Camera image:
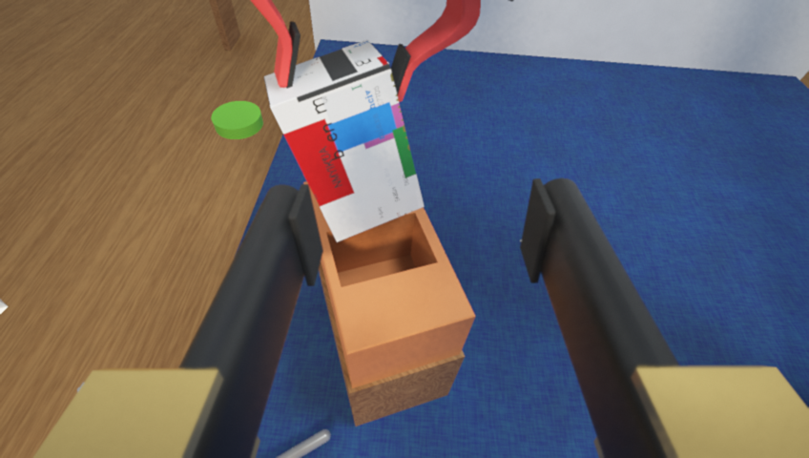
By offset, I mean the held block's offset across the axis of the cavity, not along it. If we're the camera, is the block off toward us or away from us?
away from us

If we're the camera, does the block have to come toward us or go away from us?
toward us

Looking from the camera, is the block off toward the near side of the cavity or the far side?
Far side

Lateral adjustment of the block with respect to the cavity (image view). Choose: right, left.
Right

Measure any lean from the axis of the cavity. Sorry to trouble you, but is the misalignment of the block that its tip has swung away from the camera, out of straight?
No

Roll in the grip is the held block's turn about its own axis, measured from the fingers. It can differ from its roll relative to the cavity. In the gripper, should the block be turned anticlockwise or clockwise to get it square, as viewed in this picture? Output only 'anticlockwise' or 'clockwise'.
anticlockwise

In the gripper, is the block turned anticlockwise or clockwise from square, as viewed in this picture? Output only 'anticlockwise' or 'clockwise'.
clockwise

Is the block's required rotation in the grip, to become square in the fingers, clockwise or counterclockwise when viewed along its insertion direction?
Counterclockwise

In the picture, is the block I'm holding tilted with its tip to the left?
No

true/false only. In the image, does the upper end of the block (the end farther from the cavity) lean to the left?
true
